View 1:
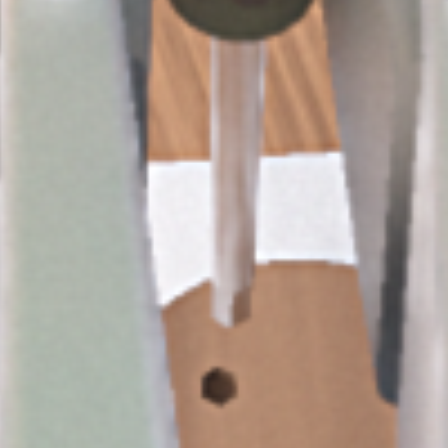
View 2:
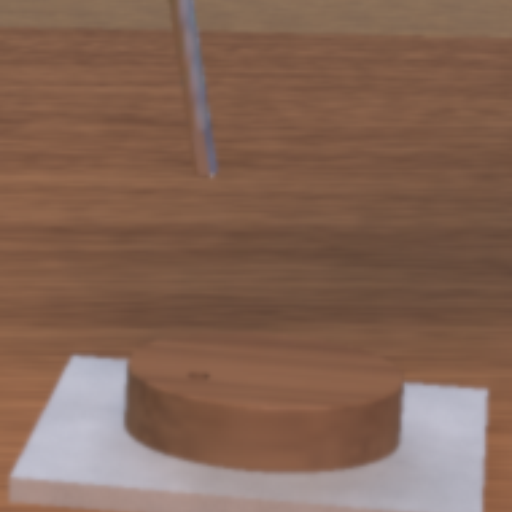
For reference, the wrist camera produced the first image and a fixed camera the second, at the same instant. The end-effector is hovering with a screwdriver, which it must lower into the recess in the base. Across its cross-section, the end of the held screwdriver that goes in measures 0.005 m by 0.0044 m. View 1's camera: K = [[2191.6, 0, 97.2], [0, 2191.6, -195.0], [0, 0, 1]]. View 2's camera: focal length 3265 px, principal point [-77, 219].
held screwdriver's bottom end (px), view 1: [231, 308]
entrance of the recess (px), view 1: [218, 386]
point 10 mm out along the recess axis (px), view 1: [221, 371]
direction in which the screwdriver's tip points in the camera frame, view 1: [0.04, 0.59, 0.81]
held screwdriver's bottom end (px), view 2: [206, 174]
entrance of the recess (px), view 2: [198, 375]
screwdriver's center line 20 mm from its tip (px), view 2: [192, 81]
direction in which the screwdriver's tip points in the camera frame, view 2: [0.16, 0.97, 0.20]
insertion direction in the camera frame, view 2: [-0.04, 0.97, 0.23]
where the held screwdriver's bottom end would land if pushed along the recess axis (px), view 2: [194, 375]
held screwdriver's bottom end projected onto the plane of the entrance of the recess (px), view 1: [218, 380]
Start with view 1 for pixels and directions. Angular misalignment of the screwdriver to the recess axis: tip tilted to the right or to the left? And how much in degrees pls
1 degree right
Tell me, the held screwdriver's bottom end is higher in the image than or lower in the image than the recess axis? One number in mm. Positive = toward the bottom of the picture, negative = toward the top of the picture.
-1
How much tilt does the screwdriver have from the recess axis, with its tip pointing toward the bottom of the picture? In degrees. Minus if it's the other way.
11
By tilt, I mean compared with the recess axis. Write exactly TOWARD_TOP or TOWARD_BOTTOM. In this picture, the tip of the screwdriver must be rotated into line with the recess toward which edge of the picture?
TOWARD_TOP
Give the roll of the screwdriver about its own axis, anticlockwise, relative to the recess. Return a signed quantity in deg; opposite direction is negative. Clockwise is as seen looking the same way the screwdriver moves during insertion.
-5
